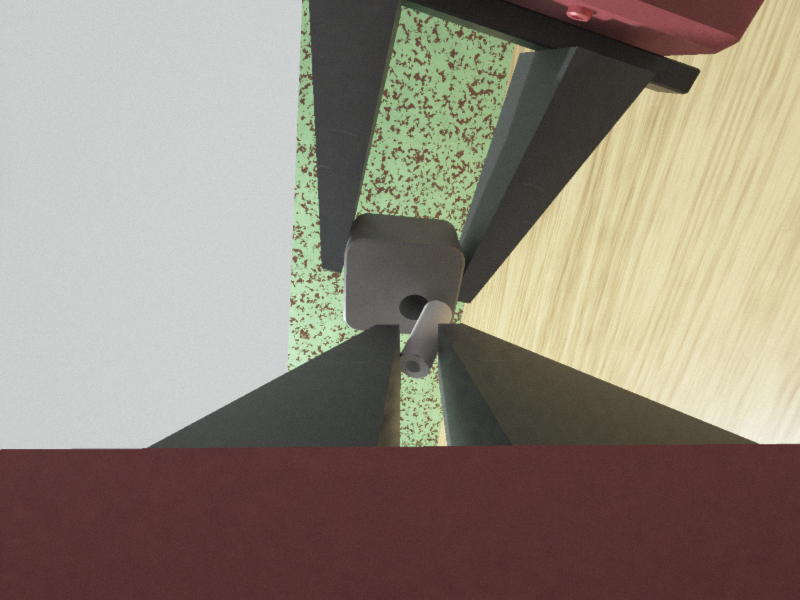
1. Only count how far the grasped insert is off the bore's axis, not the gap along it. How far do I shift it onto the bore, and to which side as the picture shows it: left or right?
7 mm to the left

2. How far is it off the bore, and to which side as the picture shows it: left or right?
7 mm to the right

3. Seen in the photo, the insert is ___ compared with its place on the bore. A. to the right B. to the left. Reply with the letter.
A

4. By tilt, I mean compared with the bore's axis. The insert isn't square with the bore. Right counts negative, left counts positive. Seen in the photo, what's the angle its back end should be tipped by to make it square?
-20.1°

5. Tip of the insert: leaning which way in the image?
Right

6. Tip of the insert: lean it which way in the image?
Left
